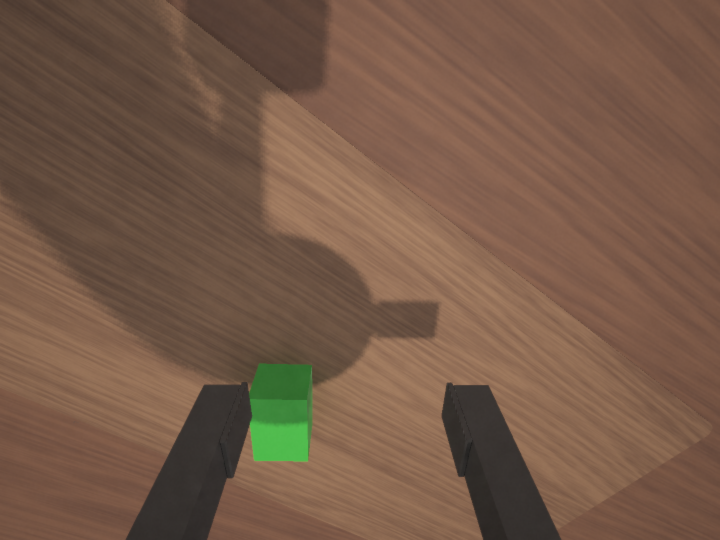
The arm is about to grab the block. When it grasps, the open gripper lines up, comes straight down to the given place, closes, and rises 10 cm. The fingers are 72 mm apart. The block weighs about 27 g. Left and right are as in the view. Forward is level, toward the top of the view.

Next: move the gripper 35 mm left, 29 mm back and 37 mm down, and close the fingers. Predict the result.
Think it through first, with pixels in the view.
Open fingertips: (205, 387) and (351, 387)
Their height above the table: 14 mm
Way in: clear.
The fingers overlap it by 11 mm from their tips.
Width at the pads: 27 mm
Once gripped, the pads press on it head-on.
Weight: about 27 g
Center of mass: (283, 412), 18 mm horizontally from the middle of where it's gripped
The pads can hold that.
Answer: It's held firmly, and lifts cleanly.
